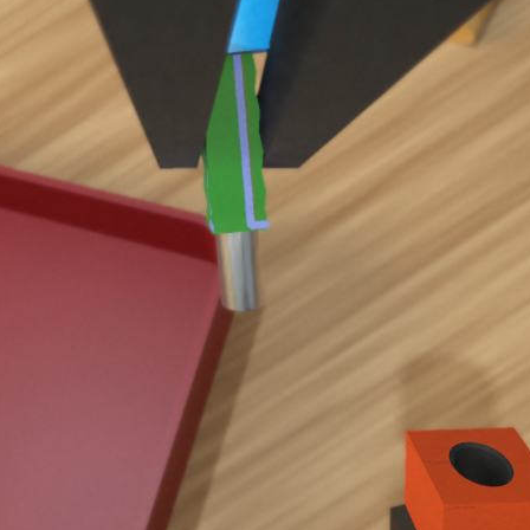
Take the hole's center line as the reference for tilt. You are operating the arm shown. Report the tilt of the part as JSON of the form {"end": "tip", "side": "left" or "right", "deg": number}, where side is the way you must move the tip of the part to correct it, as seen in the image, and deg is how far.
{"end": "tip", "side": "left", "deg": 4}
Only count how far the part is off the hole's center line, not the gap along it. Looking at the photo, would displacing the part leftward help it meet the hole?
No
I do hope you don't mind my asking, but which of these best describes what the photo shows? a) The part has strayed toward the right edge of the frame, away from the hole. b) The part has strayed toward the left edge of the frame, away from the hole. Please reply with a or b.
b
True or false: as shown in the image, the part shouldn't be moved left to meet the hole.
True
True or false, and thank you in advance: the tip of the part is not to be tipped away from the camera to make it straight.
False
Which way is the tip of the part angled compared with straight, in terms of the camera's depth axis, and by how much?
Toward the camera, 11°
